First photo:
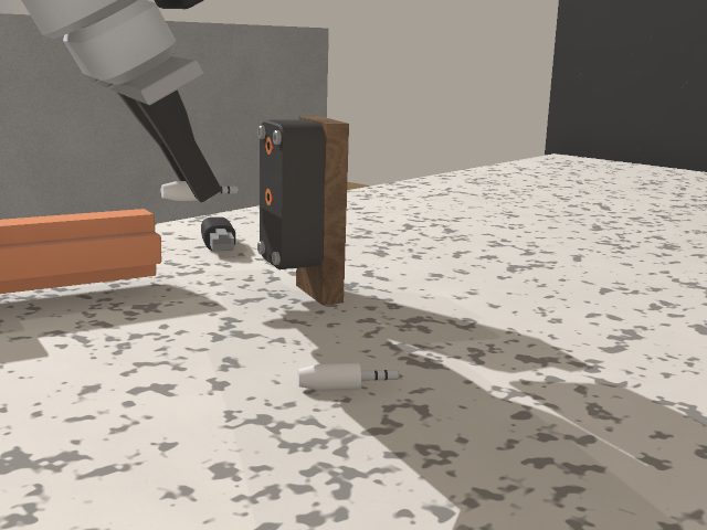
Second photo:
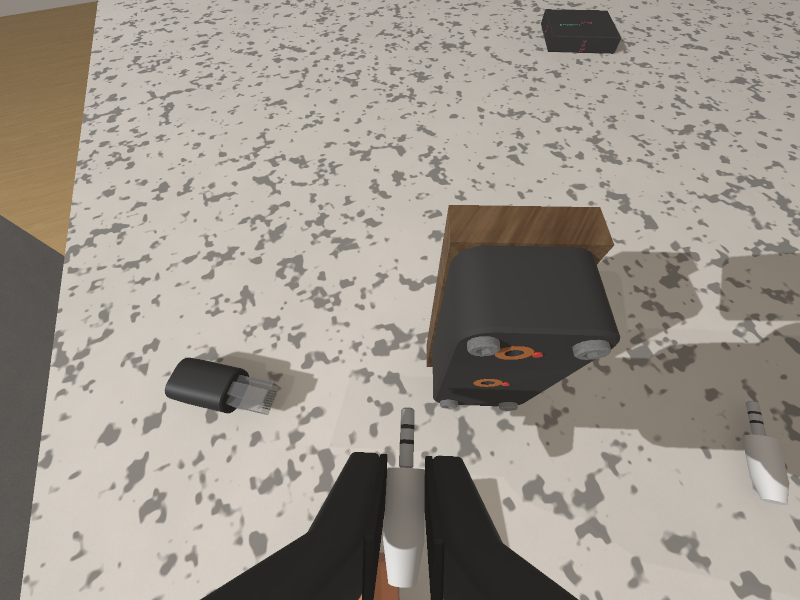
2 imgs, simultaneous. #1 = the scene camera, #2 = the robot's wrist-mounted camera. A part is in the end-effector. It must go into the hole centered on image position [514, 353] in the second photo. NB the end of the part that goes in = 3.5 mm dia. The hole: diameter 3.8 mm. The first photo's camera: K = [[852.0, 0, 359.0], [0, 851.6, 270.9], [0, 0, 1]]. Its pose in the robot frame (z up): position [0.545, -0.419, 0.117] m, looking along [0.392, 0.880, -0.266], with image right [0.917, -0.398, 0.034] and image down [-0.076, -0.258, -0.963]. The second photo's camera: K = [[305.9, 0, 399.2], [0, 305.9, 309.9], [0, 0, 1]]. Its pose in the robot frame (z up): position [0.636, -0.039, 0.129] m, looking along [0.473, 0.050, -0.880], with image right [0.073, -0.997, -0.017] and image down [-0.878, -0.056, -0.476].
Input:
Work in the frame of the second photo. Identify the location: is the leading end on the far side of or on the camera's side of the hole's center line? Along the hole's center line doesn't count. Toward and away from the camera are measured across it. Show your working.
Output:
The second photo: leading end at [407, 408], hole at [514, 353]
The first photo: leading end at [237, 189], hole at [268, 145]
Let g be the gap along the axis, d the offset away from the second photo's camera, and s the offset to the right in the second photo
s ≈ -24.5 mm
In the second photo it looks 11.9 mm out along the axis: 0.94 g + 0.33 d + 0.07 s = 11.9
In the first photo it looks 19.8 mm across the axis (down is positive): 1.0 d - 0.02 s = 19.8
Solving: g = 7.7 mm, d = 19.3 mm
Answer: far side

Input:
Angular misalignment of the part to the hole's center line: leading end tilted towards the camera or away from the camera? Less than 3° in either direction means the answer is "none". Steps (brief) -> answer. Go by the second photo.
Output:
Leading end at [407, 408]
30 mm back along its center line: [403, 553]
If it were straight, that would be at [403, 552]
The difference has a component of 0.8 px towards the camera
At about 1.23 px/mm, that's 0.8 / 1.23 = 0.7 mm
Its tail end leans asin(0.7 / 30) = 1° that way, so its leading end points away from the camera
Answer: none
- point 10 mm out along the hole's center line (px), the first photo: [246, 146]
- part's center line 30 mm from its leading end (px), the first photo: [173, 191]
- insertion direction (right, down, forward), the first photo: [0.90, -0.08, 0.42]
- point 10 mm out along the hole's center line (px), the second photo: [521, 403]
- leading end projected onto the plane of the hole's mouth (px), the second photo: [408, 380]
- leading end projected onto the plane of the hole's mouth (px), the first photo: [253, 189]
